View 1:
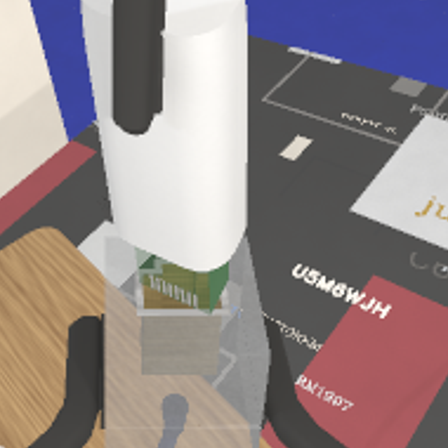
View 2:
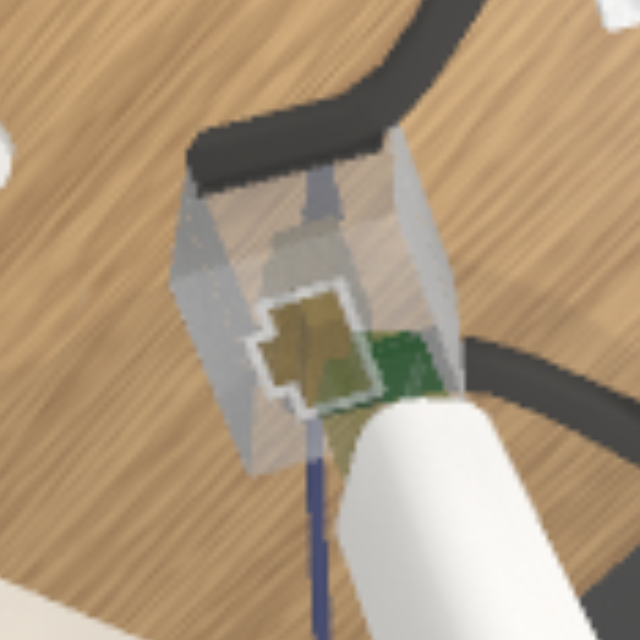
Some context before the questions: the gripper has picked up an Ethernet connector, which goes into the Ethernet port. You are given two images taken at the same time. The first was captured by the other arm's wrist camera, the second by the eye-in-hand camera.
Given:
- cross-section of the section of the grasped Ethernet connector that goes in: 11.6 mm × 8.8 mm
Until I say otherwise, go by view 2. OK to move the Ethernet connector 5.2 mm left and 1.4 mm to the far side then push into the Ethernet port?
No. Swing the Ethernet connector's tail end 13° left, pivoting on its tip. Roll it 31° counterclockwise, as seen from its tail end. Then make that move, and guide it straight in.

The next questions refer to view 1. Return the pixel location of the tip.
(184, 281)

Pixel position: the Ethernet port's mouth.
(181, 291)

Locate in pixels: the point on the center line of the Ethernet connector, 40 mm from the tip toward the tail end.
(169, 96)

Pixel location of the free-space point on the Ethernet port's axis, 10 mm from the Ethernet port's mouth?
(183, 244)

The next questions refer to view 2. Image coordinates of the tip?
(373, 381)

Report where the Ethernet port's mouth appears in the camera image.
(320, 349)

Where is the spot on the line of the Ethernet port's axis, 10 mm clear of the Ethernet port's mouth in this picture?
(319, 407)

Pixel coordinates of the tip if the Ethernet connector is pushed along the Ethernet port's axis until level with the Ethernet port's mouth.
(372, 336)

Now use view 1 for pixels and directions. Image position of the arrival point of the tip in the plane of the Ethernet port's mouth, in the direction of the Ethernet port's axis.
(182, 318)

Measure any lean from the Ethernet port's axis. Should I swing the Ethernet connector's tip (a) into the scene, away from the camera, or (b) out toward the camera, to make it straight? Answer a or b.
b

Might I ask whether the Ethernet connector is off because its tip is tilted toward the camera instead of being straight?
No

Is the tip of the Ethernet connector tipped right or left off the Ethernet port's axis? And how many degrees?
Right, 4°

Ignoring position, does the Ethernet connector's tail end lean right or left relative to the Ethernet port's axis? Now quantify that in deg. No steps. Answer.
Left, 4°
